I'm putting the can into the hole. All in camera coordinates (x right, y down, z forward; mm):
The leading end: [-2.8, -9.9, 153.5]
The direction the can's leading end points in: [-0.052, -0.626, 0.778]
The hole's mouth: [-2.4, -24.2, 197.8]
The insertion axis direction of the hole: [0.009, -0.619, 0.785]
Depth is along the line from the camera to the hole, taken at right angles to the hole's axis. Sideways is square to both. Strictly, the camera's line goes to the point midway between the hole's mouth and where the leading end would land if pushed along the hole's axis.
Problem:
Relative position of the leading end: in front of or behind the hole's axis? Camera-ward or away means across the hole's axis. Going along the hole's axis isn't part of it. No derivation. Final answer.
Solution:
in front

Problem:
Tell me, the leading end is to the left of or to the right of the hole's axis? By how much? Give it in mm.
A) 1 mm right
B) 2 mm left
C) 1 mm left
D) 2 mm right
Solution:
C

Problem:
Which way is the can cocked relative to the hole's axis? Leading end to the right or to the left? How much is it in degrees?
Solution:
left, 4°

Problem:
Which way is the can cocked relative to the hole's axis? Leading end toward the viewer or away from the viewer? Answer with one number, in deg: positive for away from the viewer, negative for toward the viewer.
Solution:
0
